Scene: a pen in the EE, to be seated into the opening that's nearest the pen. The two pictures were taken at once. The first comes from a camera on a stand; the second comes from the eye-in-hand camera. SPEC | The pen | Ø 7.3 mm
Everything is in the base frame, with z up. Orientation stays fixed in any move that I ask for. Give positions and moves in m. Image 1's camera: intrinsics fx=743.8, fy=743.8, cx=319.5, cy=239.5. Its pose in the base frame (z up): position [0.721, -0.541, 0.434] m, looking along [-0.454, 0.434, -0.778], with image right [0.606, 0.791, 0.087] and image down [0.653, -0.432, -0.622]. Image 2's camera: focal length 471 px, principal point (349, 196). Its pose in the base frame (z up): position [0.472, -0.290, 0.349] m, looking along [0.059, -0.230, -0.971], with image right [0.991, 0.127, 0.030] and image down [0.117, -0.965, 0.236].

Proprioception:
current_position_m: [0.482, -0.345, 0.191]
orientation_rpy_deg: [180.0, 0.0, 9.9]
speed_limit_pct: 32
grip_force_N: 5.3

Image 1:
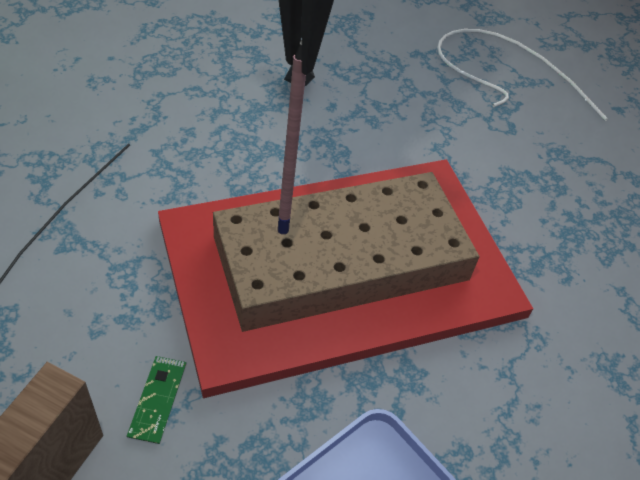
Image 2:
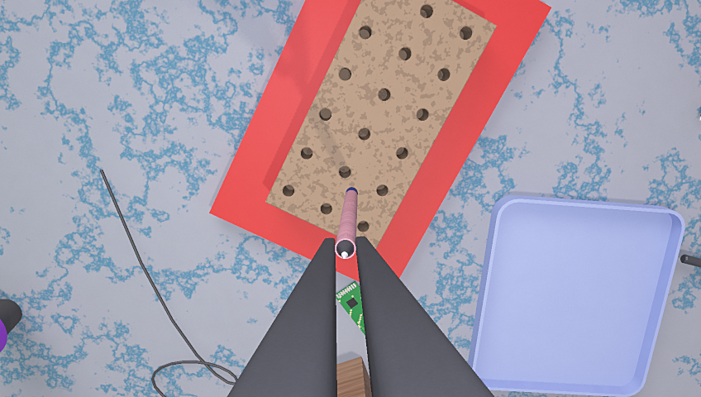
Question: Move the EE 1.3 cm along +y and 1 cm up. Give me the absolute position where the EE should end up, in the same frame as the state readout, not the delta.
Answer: [0.482, -0.332, 0.201]
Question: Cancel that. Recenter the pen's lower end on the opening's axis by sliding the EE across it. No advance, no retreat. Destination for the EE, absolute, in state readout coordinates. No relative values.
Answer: [0.477, -0.337, 0.191]
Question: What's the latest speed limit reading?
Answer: 32%
